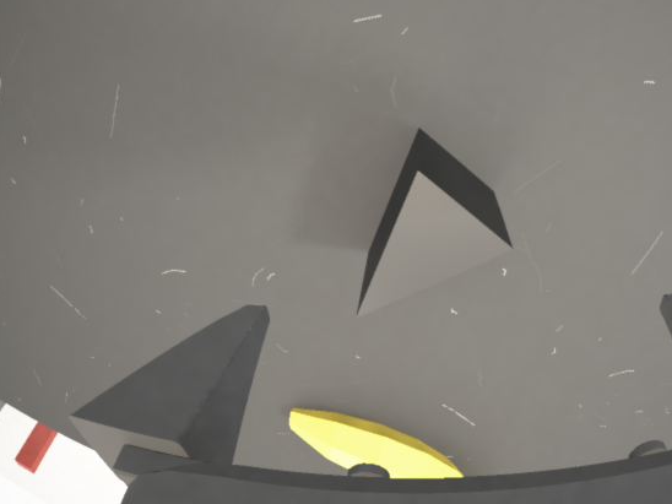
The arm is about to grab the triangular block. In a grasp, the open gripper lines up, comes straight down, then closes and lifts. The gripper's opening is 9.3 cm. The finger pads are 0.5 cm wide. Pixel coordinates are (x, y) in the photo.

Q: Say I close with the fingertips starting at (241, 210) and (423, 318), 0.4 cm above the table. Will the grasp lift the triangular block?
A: No
